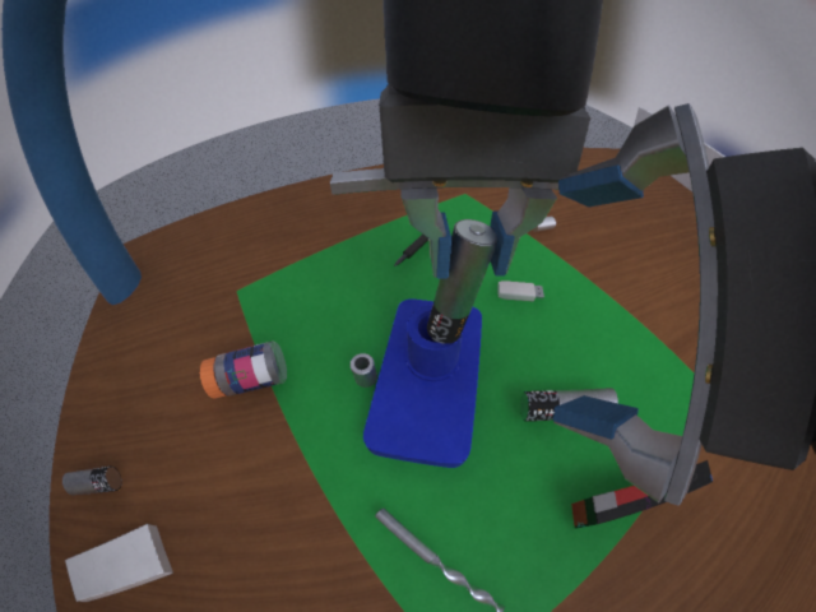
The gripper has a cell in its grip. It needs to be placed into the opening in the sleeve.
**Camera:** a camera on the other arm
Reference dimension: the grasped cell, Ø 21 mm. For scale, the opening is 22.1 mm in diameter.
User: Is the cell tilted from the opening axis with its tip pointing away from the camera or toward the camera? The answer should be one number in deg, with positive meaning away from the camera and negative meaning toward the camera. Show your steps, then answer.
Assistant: If it were straight, the cell would be seen about 37° from end-on
It's seen about 42° from end-on
Its upper end leans 42 - 37 = 5° away from the camera, so its tip points toward the camera
Answer: -5

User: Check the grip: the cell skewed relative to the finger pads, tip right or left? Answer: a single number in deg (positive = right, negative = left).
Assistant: -10

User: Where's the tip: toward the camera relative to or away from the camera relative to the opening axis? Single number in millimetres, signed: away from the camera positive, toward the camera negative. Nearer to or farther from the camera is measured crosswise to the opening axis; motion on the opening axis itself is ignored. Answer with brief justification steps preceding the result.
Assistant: Tip at (443, 330), opening at (435, 325)
Gap along the axis ≈ 7.3 mm
Pushed straight in, it lands at (443, 337)
Its miss has a component of 10.9 px toward the camera
Scale that way ≈ 1.3 px/mm
Offset = 10.9 / 1.3 = 8.4 mm
Answer: -8.4

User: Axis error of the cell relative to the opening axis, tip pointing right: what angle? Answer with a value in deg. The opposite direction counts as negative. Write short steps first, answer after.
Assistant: Tip at (443, 330)
50 mm back along its center line: (465, 265)
If it were straight, that would be at (449, 267)
The difference has a component of 16.6 px right
At about 2.06 px/mm, that's 16.6 / 2.06 = 8.1 mm
Its upper end leans asin(8.1 / 50) = 9° that way, so its tip points left
Answer: -9
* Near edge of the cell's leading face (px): (443, 343)
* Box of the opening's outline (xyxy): [417, 312, 452, 340]
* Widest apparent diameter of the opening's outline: 35 px
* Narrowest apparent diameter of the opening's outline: 28 px
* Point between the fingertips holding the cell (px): (468, 263)
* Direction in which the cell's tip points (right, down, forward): [-0.15, 0.69, 0.71]
